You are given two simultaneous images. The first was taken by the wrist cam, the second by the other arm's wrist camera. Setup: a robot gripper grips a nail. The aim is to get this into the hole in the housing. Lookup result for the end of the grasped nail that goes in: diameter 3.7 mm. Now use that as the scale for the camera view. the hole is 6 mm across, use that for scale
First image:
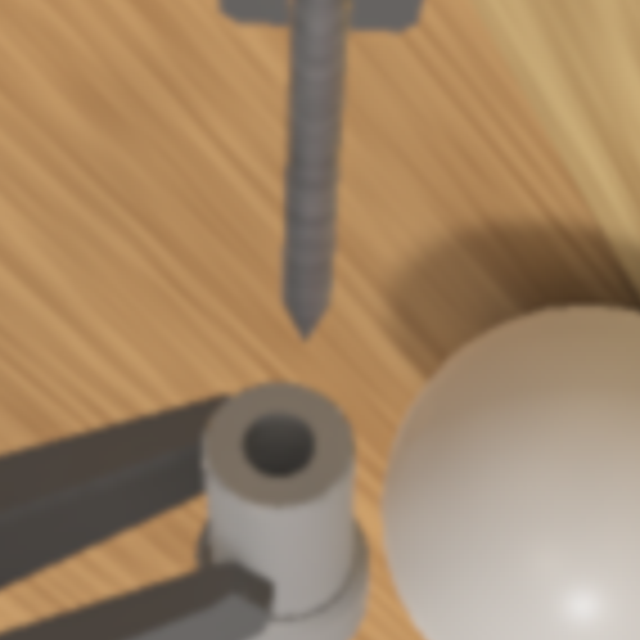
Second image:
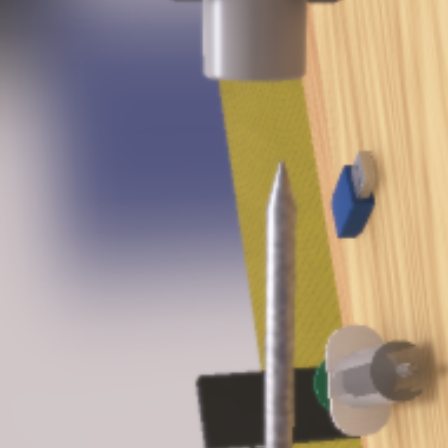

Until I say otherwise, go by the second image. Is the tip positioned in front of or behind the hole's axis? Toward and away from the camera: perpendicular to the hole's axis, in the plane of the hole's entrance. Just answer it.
Behind

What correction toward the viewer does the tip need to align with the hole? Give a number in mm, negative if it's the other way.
2
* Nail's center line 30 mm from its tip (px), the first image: [316, 84]
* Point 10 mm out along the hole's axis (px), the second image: [254, 162]

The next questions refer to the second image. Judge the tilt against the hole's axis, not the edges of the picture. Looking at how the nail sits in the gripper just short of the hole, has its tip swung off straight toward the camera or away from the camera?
Its tip has swung 2° toward the camera.

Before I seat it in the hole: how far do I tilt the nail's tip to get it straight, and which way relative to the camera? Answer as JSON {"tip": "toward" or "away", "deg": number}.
{"tip": "away", "deg": 2}
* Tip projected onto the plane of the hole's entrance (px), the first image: [305, 408]
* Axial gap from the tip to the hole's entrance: 10 mm
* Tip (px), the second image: [282, 161]
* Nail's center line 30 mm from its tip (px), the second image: [279, 390]
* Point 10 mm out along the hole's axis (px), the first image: [277, 377]
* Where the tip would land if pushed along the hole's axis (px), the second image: [283, 75]
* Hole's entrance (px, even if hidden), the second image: [254, 76]
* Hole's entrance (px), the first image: [279, 444]
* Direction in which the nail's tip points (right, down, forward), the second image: [0.01, -0.92, -0.39]
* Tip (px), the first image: [304, 338]
